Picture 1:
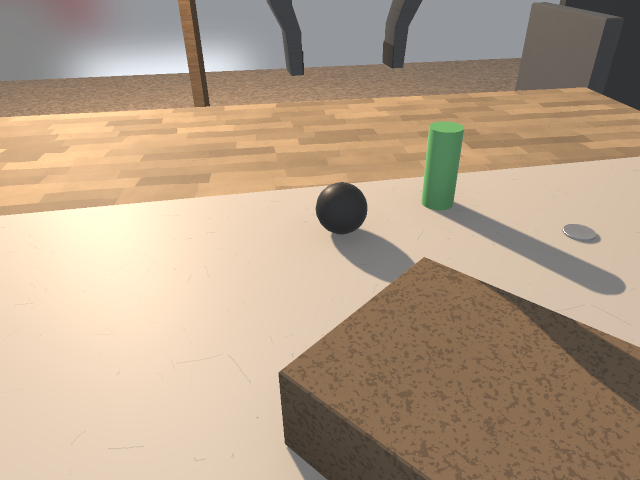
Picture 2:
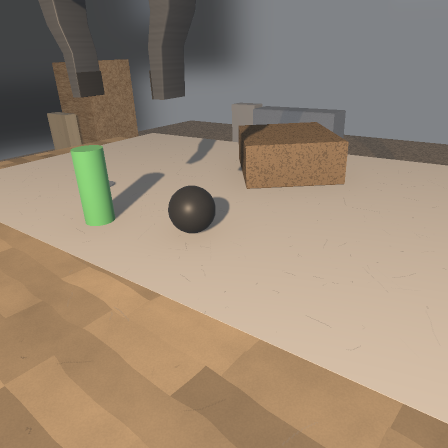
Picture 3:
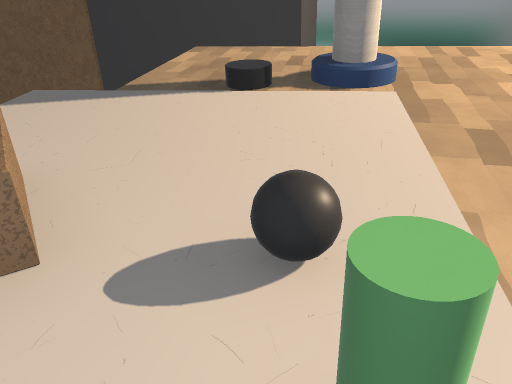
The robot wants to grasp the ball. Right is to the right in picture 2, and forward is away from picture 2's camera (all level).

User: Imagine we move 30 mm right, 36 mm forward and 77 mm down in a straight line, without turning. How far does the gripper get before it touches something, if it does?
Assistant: All the way
